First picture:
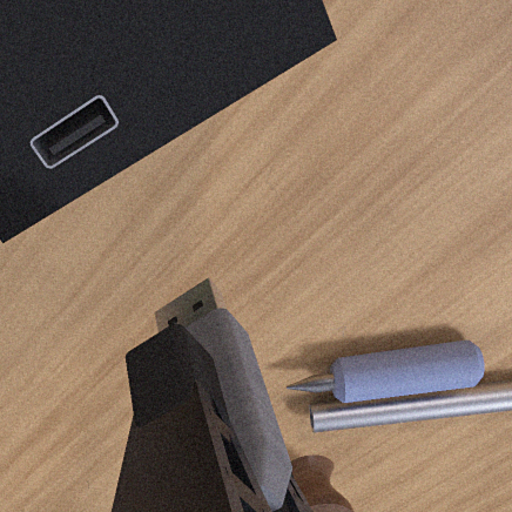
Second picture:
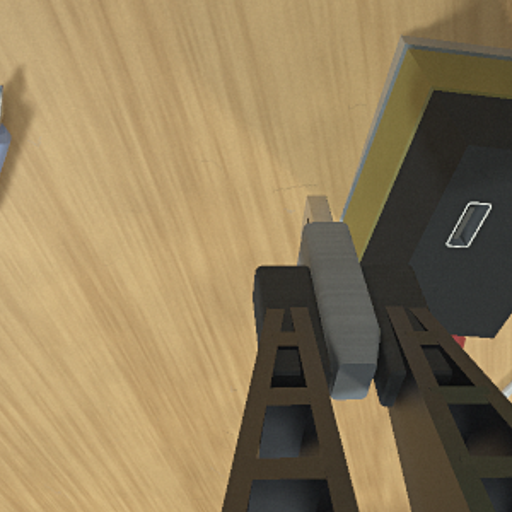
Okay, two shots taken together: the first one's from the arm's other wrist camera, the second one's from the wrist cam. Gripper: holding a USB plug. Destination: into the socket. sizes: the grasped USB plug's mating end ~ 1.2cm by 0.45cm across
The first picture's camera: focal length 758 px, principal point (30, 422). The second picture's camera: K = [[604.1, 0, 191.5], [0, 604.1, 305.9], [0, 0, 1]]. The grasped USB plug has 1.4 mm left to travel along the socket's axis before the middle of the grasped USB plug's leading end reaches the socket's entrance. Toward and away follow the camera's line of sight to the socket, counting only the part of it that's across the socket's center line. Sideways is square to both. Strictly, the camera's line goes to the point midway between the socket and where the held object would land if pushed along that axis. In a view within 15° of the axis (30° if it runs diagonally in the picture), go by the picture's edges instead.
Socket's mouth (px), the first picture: (73, 133)
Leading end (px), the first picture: (187, 301)
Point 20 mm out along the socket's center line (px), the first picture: (80, 197)
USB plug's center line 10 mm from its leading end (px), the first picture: (195, 336)
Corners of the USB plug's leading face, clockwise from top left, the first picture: (153, 312), (208, 276), (221, 291), (166, 326)
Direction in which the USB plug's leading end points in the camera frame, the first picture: [-0.01, -0.71, 0.70]
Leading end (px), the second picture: (312, 215)
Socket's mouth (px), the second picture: (468, 225)
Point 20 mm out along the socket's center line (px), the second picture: (498, 282)
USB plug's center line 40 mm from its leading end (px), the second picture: (344, 345)
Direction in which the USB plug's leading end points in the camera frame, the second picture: [-0.01, -0.71, 0.70]
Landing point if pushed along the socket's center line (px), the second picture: (311, 212)
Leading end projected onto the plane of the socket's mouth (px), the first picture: (186, 297)
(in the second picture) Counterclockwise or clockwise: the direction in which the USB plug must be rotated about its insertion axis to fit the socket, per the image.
clockwise
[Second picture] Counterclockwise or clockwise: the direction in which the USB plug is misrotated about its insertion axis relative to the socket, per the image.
counterclockwise
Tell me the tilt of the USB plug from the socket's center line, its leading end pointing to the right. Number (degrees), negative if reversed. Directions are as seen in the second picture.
0
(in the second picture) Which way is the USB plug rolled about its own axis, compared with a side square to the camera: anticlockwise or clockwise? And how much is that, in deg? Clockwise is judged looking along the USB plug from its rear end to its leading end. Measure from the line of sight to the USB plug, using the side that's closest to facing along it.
Clockwise, 19°
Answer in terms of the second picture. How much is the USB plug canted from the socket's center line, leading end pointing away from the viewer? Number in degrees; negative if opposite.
0
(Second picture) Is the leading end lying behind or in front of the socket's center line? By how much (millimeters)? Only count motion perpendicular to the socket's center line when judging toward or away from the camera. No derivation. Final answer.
In front, 22 mm
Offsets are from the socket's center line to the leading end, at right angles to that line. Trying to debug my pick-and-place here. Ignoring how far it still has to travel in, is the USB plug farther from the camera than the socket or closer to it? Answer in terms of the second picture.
Closer
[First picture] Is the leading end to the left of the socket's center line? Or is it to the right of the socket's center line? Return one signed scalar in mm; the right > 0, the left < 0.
13
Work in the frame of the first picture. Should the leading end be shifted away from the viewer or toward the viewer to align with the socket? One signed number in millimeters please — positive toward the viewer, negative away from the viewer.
36
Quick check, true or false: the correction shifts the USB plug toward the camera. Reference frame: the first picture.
True
